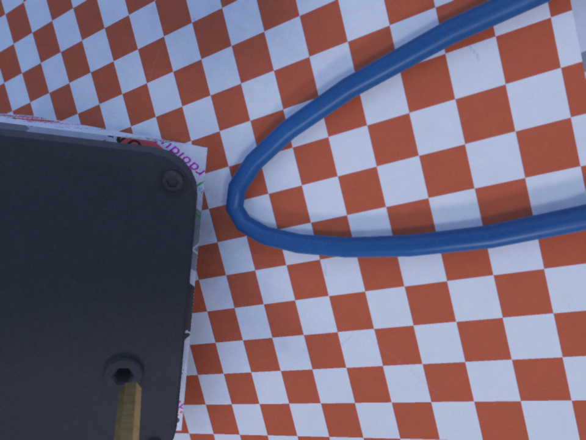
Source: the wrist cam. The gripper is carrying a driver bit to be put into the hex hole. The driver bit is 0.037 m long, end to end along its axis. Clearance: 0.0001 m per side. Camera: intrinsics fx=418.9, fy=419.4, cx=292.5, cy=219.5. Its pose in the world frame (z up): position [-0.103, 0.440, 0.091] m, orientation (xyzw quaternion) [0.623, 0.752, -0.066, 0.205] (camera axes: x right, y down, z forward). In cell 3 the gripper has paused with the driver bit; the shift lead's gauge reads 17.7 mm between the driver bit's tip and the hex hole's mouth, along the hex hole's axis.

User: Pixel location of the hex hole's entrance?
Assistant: (123, 376)
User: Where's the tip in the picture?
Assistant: (130, 388)
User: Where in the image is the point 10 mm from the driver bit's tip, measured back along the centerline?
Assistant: (127, 430)
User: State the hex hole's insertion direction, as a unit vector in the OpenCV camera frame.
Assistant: [-0.20, -0.25, 0.95]
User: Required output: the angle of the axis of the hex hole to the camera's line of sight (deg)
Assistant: 35
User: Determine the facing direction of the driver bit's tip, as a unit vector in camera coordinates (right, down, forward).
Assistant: [-0.28, -0.39, 0.88]
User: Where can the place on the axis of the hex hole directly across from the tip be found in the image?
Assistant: (106, 430)
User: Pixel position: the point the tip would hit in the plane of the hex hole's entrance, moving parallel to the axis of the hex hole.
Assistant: (143, 341)
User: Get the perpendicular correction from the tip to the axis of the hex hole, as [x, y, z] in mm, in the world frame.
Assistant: [9.5, -3.4, 2.3]
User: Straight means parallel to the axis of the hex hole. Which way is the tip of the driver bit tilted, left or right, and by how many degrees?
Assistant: Left, 8 degrees
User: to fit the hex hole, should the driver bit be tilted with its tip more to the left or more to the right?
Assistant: right
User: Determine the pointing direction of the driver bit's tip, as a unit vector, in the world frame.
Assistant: [-0.14, -0.65, -0.75]
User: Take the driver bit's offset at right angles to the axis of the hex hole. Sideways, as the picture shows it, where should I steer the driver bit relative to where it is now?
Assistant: Further left
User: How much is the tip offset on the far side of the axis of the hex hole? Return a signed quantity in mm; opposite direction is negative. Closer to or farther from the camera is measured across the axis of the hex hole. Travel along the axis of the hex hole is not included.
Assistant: -10.1
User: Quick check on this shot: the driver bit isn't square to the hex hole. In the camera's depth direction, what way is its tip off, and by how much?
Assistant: Toward the camera, 7°
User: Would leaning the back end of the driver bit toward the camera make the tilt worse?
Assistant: No
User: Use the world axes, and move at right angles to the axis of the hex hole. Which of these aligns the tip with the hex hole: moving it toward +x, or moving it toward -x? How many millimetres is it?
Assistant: 9.5 mm +x
